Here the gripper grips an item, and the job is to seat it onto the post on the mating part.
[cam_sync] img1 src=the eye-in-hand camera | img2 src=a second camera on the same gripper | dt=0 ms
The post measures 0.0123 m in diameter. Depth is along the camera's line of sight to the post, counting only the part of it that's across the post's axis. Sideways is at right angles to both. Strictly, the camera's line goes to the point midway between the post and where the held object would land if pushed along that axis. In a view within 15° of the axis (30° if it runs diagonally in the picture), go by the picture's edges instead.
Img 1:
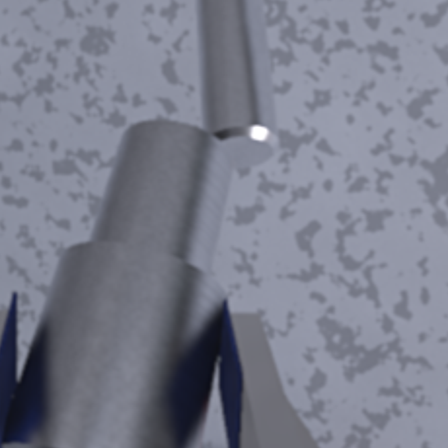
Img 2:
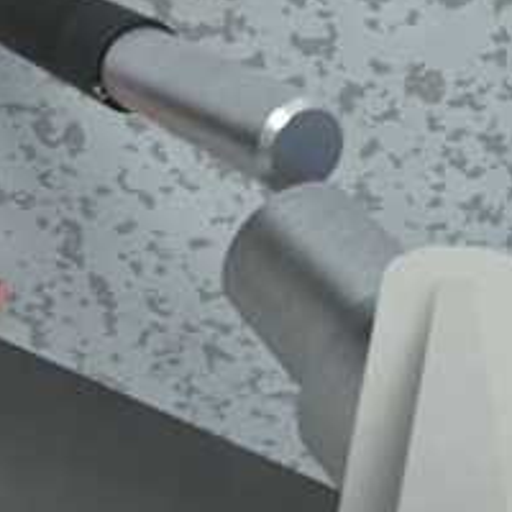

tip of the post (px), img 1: [241, 152]
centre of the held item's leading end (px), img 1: [177, 152]
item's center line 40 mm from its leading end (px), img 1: [106, 421]
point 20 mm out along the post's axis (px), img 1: [251, 273]
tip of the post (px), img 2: [307, 149]
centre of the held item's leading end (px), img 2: [290, 247]
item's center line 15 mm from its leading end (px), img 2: [362, 325]
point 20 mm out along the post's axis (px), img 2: [411, 200]
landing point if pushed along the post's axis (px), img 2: [280, 241]
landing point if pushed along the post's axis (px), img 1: [177, 139]
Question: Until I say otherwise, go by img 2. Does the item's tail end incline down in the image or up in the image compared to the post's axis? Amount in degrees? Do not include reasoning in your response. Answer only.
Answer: down, 11°
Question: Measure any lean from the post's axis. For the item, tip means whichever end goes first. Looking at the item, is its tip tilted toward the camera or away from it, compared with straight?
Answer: toward
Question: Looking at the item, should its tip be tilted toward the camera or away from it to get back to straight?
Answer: away
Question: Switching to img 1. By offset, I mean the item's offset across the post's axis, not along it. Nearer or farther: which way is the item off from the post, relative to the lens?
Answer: Nearer
